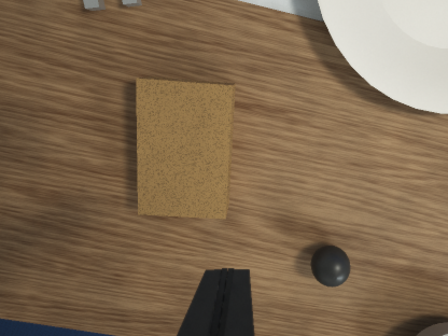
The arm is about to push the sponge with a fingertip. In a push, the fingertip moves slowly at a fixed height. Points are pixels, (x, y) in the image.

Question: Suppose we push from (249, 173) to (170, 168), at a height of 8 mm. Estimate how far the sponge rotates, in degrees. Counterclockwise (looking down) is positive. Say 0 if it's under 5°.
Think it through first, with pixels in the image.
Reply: In the image, it goes mostly left.
The center of mass is at (187, 147).
The push's line passes below the center of mass.
Pushing left, below the center of mass, turns it clockwise.
Answer: -38
